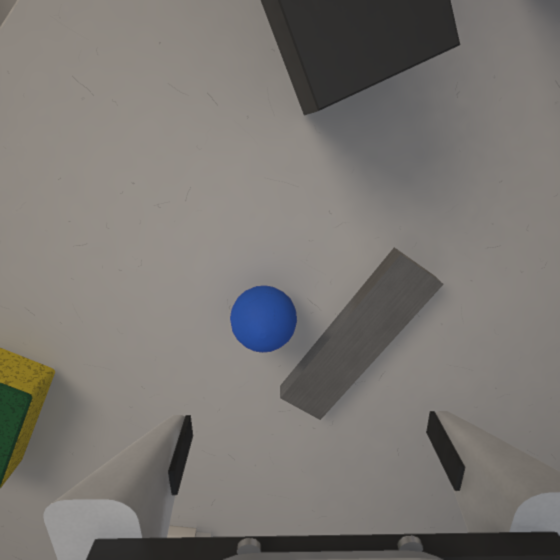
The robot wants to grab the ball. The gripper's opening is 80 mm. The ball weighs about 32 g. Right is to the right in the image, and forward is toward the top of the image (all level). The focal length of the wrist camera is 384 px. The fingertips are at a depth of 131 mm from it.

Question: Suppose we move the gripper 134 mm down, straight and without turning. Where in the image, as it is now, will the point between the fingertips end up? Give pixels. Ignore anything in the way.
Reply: (293, 277)

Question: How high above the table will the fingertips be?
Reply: 26 mm

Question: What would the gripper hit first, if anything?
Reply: Nothing

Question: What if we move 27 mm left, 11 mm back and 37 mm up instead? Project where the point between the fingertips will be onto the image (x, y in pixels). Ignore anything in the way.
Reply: (216, 559)

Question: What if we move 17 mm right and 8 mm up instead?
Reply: (365, 441)

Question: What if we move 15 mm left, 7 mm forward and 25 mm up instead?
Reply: (263, 469)

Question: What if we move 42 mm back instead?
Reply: (306, 510)

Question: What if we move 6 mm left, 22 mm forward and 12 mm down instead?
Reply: (292, 348)

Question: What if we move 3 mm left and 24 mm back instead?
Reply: (299, 474)

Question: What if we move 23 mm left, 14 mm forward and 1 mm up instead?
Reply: (240, 391)
